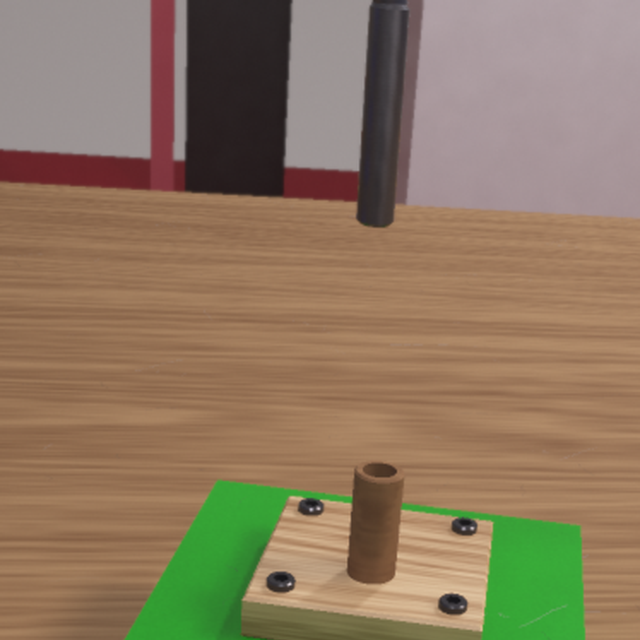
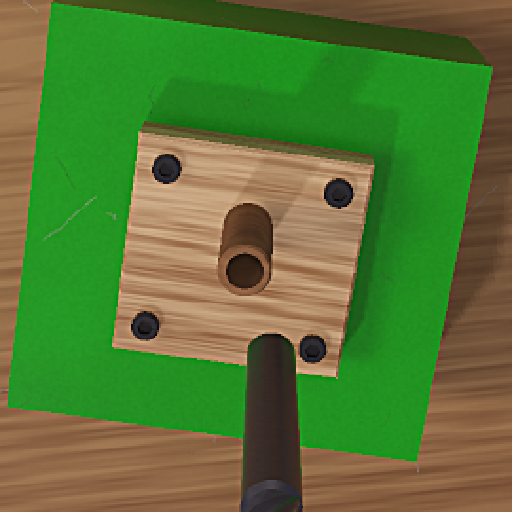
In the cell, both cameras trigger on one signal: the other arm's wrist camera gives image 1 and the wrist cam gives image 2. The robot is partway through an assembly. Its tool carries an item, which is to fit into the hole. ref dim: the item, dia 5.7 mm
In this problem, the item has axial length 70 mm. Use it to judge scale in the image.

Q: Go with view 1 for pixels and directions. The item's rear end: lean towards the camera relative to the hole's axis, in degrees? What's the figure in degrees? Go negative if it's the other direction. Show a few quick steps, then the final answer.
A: If it were straight, the item would be seen about 76° from end-on
It's seen about 76° from end-on
Its rear end leans 76 - 76 = 0°
So: 0
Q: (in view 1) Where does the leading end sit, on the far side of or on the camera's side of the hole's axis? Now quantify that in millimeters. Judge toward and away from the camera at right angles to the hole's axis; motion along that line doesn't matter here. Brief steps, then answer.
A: View 1: leading end at [374, 223], hole at [379, 470]
View 2: leading end at [270, 352], hole at [244, 271]
Let g be the gap along the axis, d the offset away from view 1's camera, and s the offset to the right in view 1
s ≈ -4.0 mm
In view 1 it looks 36.9 mm out along the axis: 0.91 g + 0.43 d = 36.9
In view 2 it looks 9.2 mm out along the axis: 0.38 g + 0.92 d + 0.03 s = 9.2
Solving: g = 44.4 mm, d = -8.2 mm
So: 8.2 mm to the camera's side
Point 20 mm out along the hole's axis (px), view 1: [389, 360]
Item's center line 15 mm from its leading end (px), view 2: [271, 418]
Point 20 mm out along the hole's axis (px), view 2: [240, 326]
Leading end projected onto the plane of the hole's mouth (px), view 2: [272, 221]
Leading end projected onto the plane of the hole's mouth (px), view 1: [354, 490]
